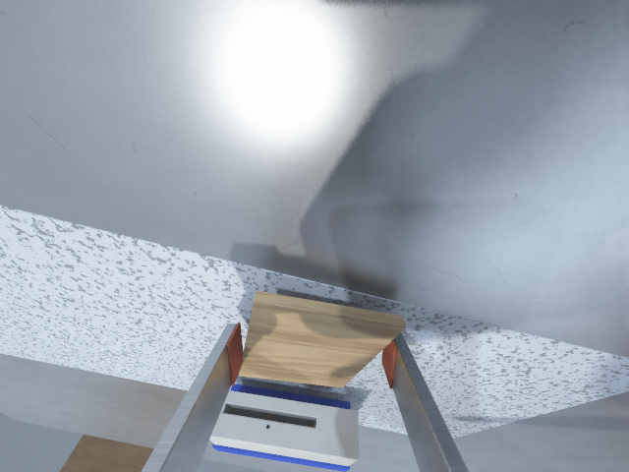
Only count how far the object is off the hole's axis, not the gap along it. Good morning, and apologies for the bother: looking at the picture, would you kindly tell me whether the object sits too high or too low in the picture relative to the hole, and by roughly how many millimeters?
Too high, by 10 mm
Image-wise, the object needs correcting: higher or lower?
Lower
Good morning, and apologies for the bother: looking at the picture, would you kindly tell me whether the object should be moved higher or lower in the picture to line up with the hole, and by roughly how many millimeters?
Lower, by 10 mm
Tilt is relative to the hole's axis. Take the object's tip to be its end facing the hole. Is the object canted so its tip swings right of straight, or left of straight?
Left
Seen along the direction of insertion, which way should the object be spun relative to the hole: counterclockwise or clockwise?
It should be spun clockwise.
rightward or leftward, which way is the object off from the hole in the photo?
rightward
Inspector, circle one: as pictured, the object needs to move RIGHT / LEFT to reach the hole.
Left
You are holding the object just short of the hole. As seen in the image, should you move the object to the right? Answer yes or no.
No
